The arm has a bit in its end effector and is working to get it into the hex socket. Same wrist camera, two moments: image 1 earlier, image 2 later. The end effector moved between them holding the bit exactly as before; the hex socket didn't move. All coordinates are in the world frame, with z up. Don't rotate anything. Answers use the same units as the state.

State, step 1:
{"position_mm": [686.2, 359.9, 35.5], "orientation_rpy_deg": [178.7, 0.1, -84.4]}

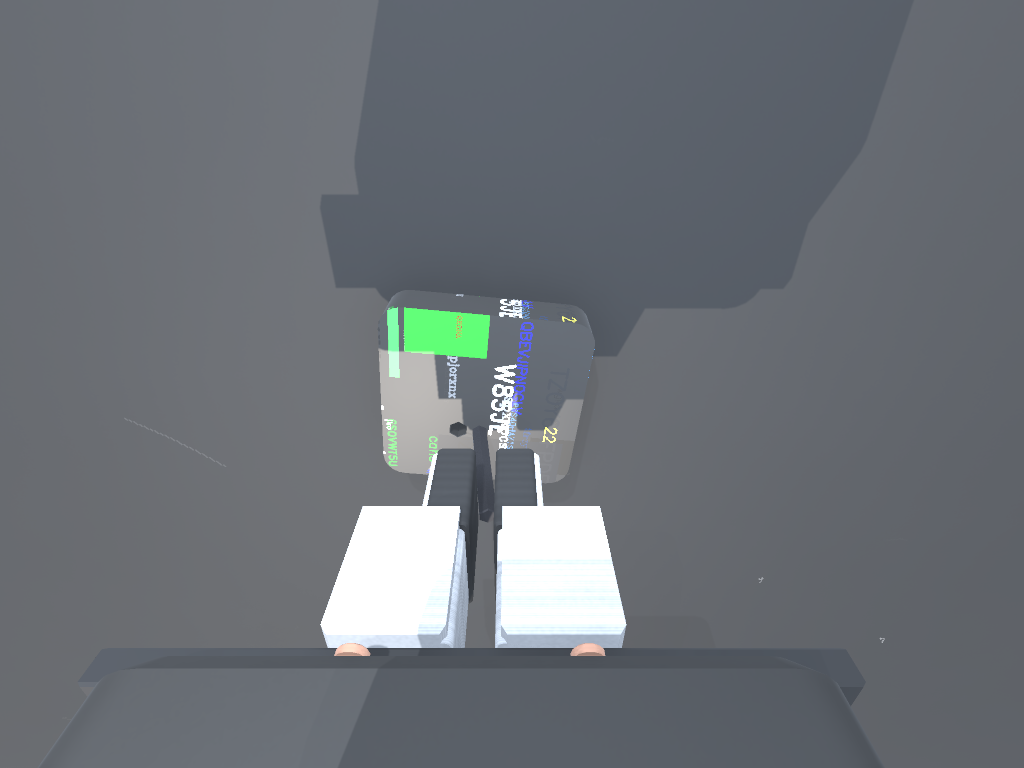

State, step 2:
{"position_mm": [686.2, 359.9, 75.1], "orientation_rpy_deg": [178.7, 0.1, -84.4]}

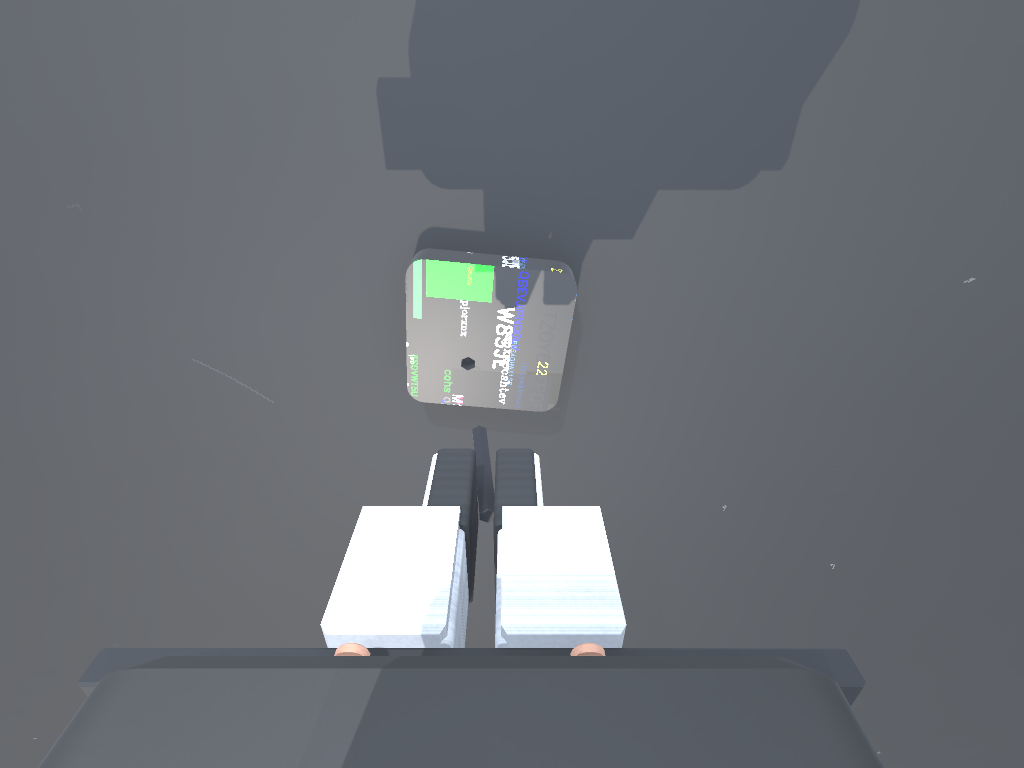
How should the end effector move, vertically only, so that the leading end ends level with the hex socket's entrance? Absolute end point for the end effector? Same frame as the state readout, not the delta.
[686.2, 359.9, 35.2]
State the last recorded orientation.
[178.7, 0.1, -84.4]
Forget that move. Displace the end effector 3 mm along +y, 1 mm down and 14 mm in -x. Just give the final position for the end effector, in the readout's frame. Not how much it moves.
[672.2, 362.9, 74.1]
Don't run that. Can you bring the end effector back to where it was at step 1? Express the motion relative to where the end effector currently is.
[0.0, 0.0, -39.6]
